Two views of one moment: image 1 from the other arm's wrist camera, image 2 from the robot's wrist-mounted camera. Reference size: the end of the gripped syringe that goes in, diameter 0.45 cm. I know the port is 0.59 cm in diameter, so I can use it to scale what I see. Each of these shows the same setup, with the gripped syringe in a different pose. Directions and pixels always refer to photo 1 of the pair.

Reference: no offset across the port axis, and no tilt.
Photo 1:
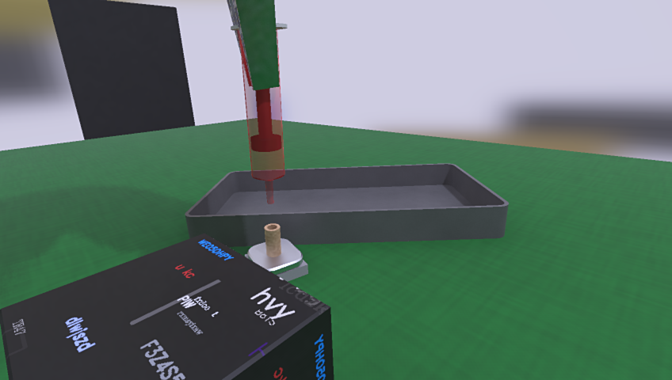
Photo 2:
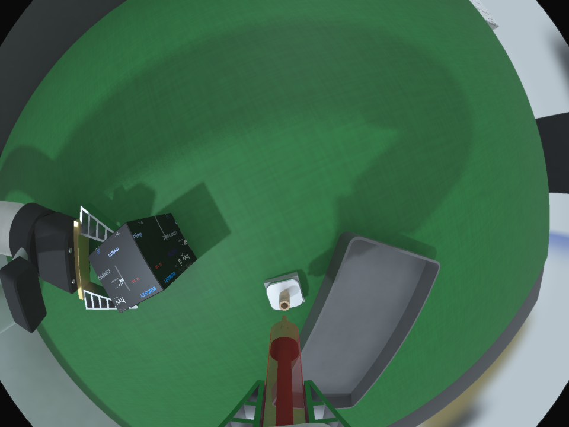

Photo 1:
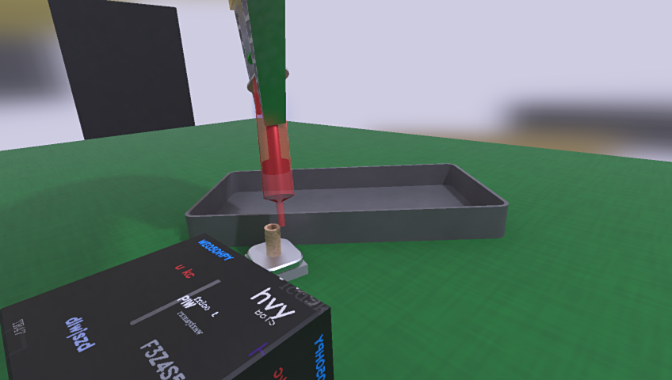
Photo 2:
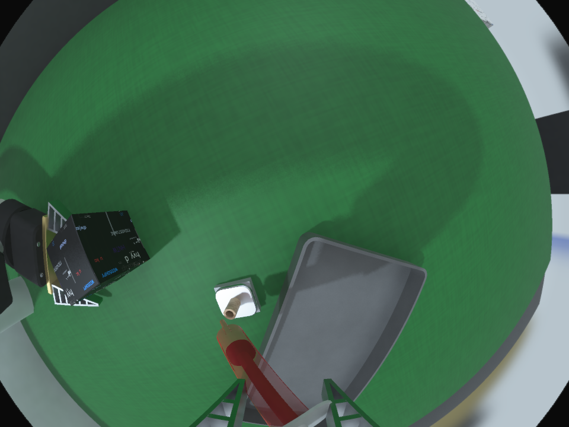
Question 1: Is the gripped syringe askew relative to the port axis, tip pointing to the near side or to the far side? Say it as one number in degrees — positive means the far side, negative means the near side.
-32
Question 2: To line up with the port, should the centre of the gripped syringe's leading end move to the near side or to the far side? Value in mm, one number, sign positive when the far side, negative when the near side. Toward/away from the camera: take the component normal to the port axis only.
4.7
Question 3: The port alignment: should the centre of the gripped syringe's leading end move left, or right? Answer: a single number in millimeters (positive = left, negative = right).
5.7

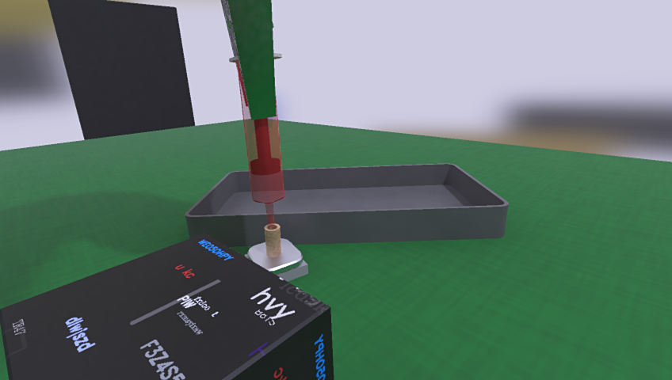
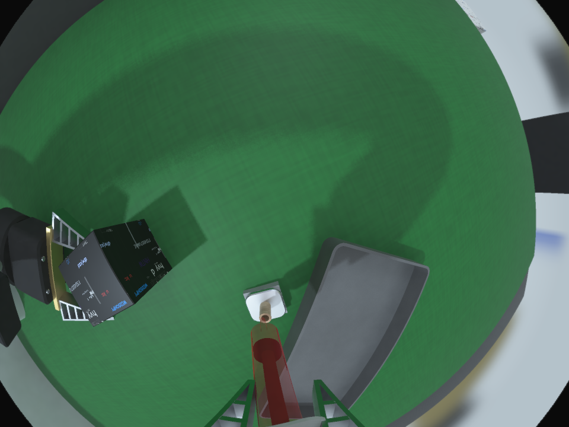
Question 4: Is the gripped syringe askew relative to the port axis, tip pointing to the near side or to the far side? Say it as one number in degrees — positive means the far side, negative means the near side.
-5
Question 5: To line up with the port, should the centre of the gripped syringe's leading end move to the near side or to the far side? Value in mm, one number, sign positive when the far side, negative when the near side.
2.1
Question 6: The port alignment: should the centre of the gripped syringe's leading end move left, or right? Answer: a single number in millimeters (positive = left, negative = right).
-0.4
